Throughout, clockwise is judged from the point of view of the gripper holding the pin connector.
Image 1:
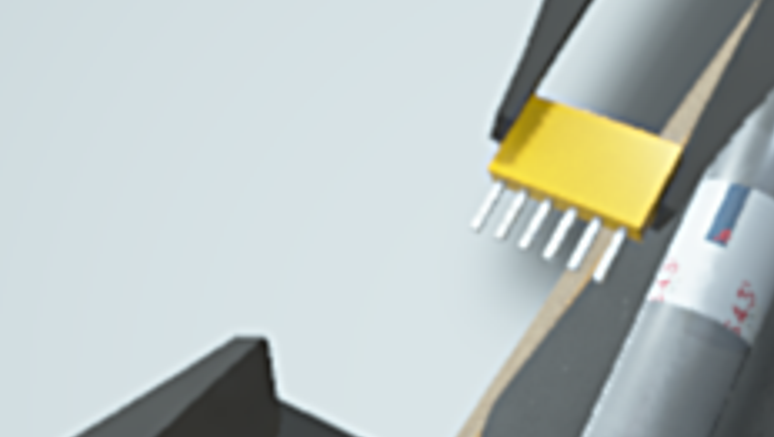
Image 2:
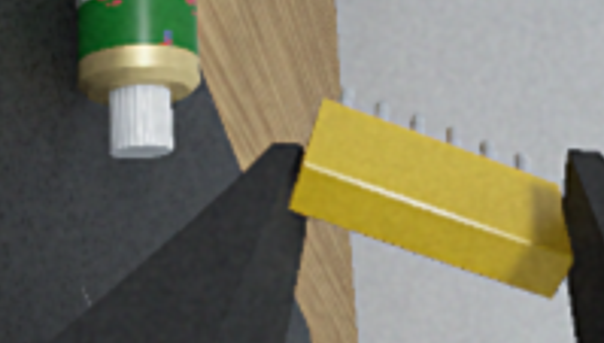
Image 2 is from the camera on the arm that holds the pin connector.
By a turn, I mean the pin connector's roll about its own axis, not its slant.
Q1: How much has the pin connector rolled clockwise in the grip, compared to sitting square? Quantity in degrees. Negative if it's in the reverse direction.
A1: 20.6
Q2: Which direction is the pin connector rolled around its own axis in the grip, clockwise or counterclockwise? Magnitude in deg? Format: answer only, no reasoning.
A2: 20.6° clockwise
